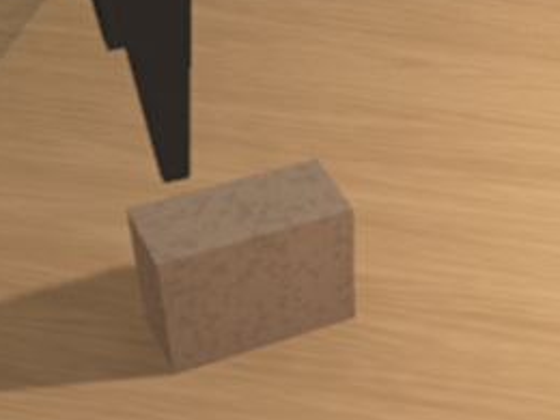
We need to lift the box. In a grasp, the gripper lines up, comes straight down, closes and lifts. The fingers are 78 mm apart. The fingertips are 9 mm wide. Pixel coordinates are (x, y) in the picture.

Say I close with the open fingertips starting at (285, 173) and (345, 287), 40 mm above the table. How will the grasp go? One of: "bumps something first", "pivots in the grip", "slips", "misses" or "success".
success
